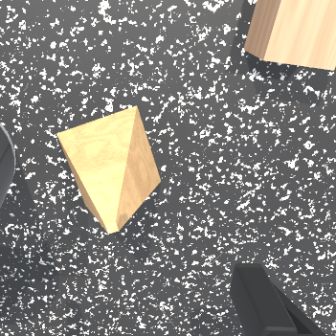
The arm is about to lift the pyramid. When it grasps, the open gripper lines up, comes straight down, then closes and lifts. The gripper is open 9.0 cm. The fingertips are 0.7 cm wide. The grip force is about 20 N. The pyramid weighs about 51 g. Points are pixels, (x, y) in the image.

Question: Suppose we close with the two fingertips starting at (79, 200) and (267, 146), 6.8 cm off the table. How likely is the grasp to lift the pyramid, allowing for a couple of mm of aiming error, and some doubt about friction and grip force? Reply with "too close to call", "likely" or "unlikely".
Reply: too close to call
